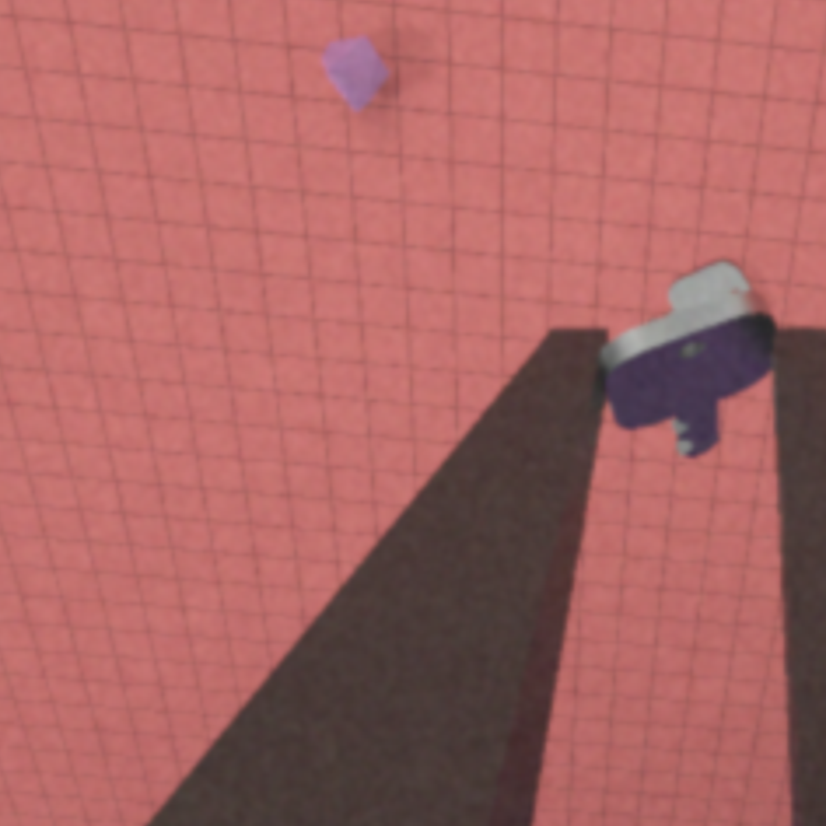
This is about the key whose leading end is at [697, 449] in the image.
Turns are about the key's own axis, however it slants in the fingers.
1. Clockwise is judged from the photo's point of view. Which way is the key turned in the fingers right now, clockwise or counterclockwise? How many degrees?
counterclockwise, 22°
